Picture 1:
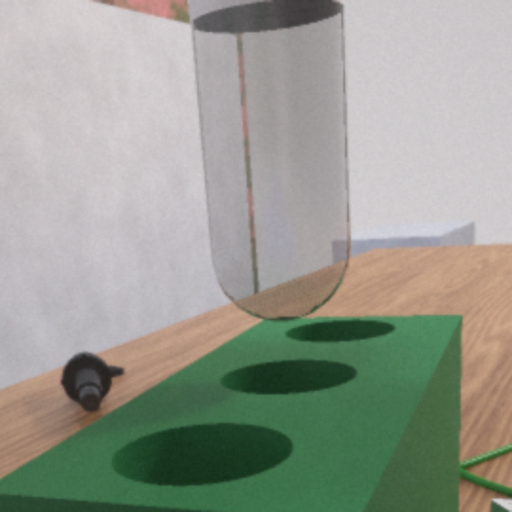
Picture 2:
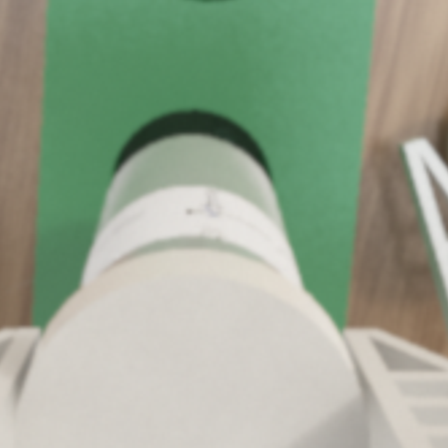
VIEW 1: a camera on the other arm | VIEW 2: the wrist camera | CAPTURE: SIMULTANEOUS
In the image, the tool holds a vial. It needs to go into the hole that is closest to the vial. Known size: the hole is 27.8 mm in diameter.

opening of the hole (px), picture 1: (288, 375)
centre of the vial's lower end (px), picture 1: (284, 319)
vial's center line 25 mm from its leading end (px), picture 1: (276, 186)
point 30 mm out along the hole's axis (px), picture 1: (279, 222)
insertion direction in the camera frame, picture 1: [0.09, 0.94, 0.33]
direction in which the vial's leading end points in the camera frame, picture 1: [0.09, 0.94, 0.33]
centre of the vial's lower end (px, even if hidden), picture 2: (190, 206)
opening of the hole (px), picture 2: (191, 190)
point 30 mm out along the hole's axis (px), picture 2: (191, 229)
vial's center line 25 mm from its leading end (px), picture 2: (190, 241)
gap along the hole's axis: 1.16 cm
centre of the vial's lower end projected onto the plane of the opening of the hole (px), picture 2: (190, 192)
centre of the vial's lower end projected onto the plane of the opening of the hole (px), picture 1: (287, 375)
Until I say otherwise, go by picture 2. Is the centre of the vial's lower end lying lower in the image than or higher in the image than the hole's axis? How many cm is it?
0.02 cm lower
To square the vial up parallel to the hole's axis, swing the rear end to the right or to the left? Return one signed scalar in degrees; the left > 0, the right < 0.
0
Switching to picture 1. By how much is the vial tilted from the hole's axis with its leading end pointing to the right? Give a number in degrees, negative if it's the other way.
0
